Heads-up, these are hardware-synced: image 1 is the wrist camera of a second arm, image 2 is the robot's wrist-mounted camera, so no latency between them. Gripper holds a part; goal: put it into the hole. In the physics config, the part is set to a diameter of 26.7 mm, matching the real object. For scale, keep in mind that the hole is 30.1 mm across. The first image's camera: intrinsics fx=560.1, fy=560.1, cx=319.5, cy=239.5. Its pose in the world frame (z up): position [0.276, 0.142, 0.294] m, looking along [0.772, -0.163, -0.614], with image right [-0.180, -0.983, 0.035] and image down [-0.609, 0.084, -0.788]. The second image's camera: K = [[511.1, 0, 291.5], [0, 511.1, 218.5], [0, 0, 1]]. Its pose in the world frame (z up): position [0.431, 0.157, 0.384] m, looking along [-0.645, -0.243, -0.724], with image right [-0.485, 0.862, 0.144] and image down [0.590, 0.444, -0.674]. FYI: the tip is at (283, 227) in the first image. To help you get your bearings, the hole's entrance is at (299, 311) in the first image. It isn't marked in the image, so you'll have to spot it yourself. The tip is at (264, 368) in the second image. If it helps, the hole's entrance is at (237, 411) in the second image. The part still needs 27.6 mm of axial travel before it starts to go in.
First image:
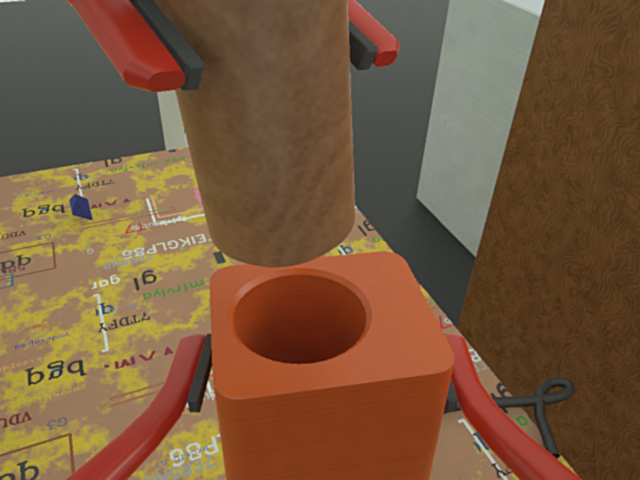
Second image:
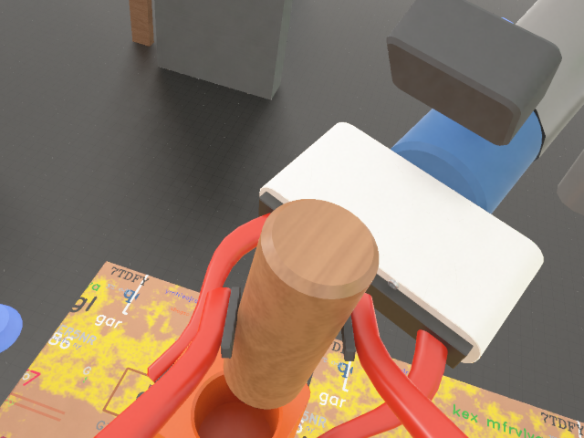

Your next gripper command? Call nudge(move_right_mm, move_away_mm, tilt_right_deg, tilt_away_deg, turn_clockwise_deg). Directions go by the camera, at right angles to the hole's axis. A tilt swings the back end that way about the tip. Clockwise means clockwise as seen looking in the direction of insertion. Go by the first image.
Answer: nudge(3.1, 8.2, 5, 4, 0)
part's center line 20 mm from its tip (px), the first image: (269, 129)
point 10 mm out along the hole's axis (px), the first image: (299, 275)
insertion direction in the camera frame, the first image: [-0.01, 0.83, 0.56]
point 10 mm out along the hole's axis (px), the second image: (238, 401)
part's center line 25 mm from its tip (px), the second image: (280, 333)
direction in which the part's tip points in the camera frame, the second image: [-0.22, 0.62, 0.76]
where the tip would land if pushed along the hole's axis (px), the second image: (258, 399)
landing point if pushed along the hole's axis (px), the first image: (286, 336)
